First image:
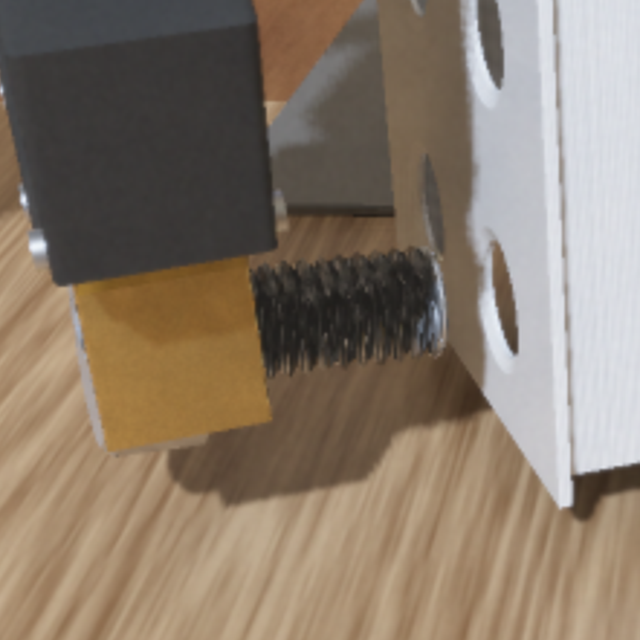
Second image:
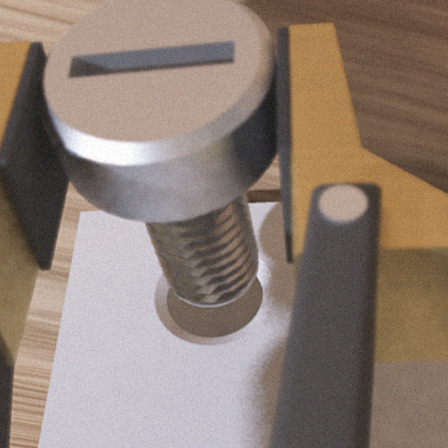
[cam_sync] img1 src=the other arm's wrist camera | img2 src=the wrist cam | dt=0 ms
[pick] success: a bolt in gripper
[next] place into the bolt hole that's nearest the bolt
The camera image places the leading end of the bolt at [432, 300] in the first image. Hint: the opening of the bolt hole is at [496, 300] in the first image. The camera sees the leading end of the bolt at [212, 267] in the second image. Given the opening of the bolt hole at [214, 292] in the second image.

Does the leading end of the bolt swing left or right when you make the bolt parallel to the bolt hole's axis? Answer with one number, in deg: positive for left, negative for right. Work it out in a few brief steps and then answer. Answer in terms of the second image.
Leading end at [212, 267]
30 mm back along its center line: [177, 149]
If it were straight, that would be at [184, 140]
The difference has a component of 8.8 px left
At about 7.24 px/mm, that's 8.8 / 7.24 = 1.2 mm
Its back end leans asin(1.2 / 30) = 2° that way, so its leading end points right
Final answer: 2
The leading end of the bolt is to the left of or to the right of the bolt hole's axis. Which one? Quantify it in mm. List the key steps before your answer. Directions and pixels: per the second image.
Leading end at [212, 267], bolt hole at [214, 292]
Gap along the axis ≈ 8.8 mm
Pushed straight in, it lands at [219, 297]
Its miss has a component of 4.1 px right
Scale that way ≈ 5.86 px/mm
Offset = 4.1 / 5.86 = 0.7 mm
Final answer: right, 0.7 mm
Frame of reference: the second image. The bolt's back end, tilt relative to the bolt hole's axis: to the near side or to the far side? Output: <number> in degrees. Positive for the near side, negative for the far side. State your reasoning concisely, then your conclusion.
If it were straight, the bolt would be seen about 36° from end-on
It's seen about 34° from end-on
Its back end leans 36 - 34 = 2° to the near side, so its leading end points to the far side
Final answer: 2
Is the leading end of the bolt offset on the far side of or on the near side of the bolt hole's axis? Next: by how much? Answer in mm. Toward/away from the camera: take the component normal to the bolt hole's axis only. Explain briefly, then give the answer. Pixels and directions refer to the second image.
The second image: leading end at [212, 267], bolt hole at [214, 292]
The first image: leading end at [432, 300], bolt hole at [496, 300]
Let g be the gap along the axis, d the offset away from the second image's camera, and s the offset to the right in the second image
s ≈ 0.7 mm
In the second image it looks 4.0 mm out along the axis: 0.57 g + 0.82 d = 4.0
In the first image it looks 8.7 mm out along the axis: 0.97 g + 0.05 d + 0.23 s = 8.7
Solving: g = 8.9 mm, d = -1.3 mm
Final answer: near side, 1.3 mm
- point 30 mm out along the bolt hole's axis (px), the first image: [283, 334]
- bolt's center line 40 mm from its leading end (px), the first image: [140, 337]
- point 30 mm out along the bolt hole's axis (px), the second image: [188, 177]
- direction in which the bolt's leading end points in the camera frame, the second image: [0.16, 0.63, 0.76]
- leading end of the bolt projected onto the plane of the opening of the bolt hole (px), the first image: [494, 291]
